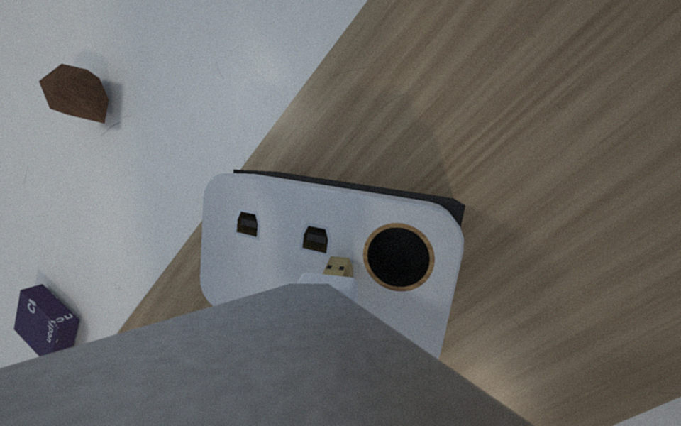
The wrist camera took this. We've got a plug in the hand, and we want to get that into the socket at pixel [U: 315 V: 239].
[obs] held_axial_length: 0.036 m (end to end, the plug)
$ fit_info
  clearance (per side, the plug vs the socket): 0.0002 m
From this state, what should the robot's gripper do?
Swing the plug's tail end 5 degrees left and 15 degrees toward the top of the picture, pivoting on its leading end. Twist it 6 degrees clockwise, as seen from its tail end. Shift the plug 8.6 mm left and 7.7 mm toward the top of the picture. Then guide it straight in.

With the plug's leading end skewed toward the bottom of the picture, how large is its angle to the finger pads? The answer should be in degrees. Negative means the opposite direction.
-8
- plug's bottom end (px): [340, 266]
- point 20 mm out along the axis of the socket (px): [282, 257]
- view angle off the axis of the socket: 27 degrees
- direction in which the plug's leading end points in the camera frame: [0.22, -0.38, 0.90]
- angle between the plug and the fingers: 15 degrees
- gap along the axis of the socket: 1.4 mm
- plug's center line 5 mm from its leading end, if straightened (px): [334, 272]
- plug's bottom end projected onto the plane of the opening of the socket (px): [341, 265]
